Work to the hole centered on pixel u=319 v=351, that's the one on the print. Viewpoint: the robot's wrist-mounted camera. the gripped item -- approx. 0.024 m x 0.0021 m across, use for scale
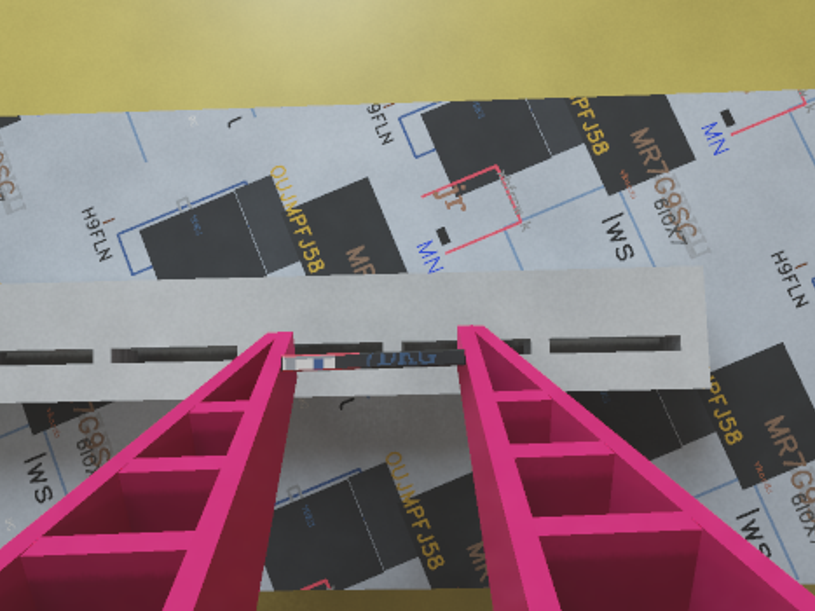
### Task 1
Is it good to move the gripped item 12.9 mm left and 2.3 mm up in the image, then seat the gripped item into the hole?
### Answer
Not yet. Swing the gripped item's rear end 3° left, pivoting on its leading end. Then make that move, and guide it straight in.
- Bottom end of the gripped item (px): [380, 362]
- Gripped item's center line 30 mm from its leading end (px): [374, 360]
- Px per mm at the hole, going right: 5.2
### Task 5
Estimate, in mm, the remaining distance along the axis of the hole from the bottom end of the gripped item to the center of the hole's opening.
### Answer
Hard to tell when looking along the axis: about 8 to 24 mm. A look from the side would settle it.
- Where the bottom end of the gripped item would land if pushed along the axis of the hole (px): [385, 363]
